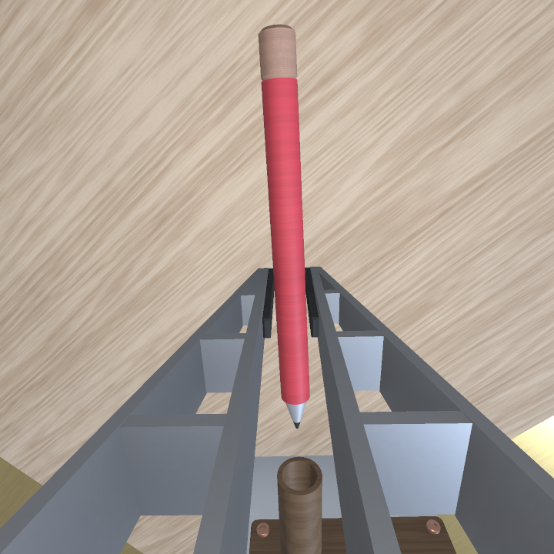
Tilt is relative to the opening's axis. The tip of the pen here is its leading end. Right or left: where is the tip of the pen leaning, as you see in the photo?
right
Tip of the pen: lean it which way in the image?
Left
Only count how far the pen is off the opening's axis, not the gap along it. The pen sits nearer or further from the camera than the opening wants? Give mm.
Further, 5.1 mm.
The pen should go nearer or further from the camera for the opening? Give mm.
Nearer, 5.1 mm.
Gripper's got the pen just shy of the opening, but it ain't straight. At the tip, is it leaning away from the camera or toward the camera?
Toward
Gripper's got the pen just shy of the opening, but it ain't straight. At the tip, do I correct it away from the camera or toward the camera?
Away
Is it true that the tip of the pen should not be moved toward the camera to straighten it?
Yes
